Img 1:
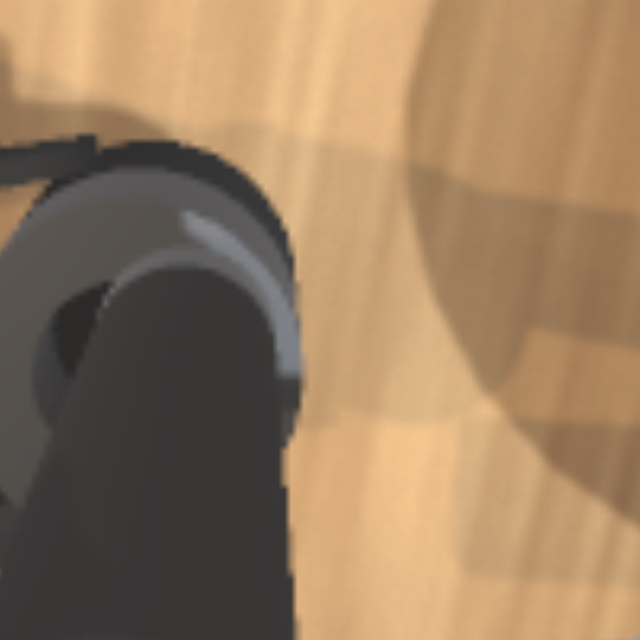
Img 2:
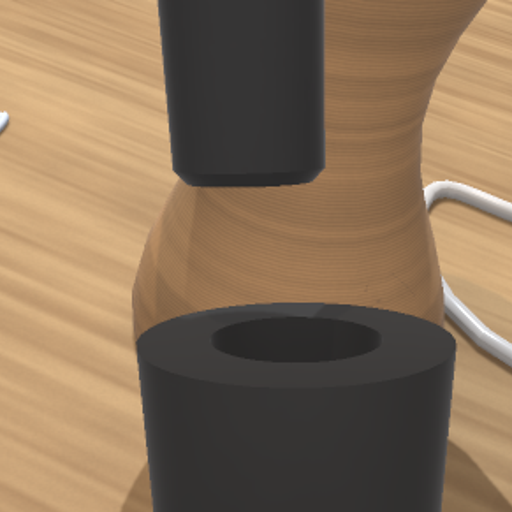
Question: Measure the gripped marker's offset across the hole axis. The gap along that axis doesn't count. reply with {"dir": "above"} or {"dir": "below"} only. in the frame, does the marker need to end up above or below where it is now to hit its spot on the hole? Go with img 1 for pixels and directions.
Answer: {"dir": "below"}
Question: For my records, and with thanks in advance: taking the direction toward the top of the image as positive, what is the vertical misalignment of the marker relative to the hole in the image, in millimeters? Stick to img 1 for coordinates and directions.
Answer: +5 mm
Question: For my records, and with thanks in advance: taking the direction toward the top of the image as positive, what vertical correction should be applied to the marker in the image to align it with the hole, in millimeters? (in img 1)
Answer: -5 mm
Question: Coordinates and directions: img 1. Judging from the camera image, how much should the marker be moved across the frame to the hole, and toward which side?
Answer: 5 mm toward the left
